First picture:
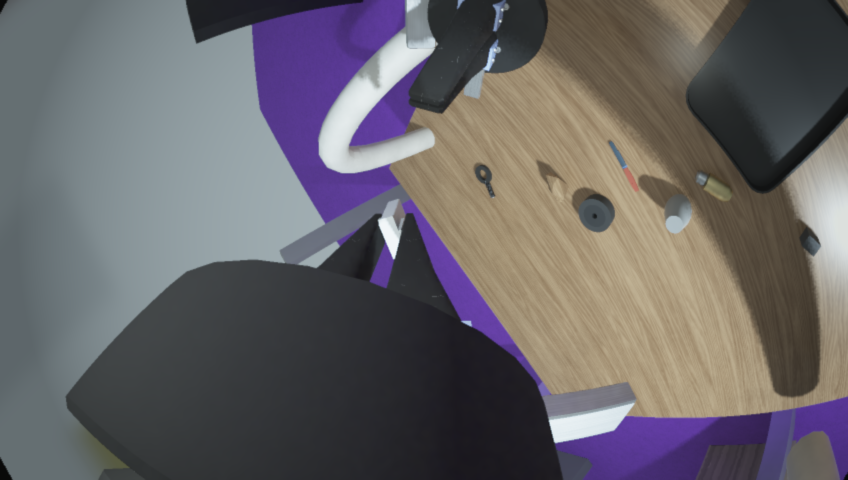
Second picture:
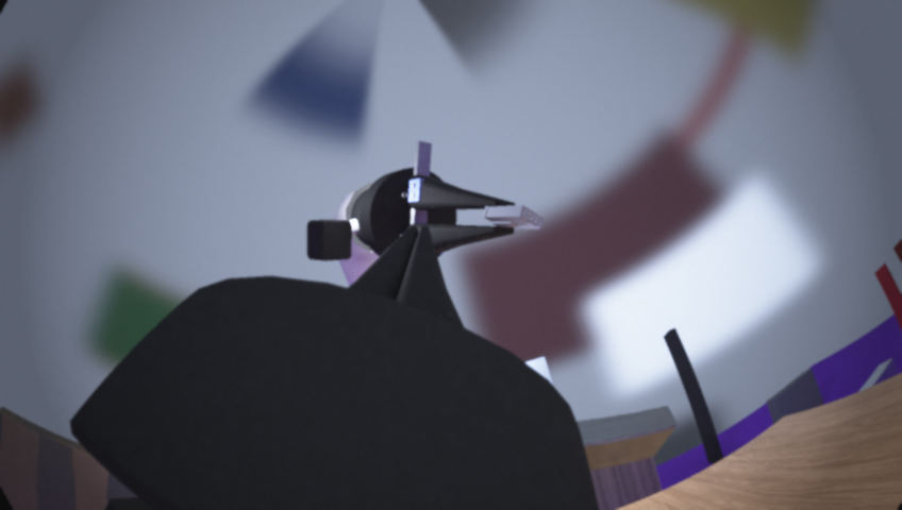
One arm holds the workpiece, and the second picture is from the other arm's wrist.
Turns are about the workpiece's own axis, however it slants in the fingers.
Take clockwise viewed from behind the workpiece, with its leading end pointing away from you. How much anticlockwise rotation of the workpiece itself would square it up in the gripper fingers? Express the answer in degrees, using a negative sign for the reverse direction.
-17
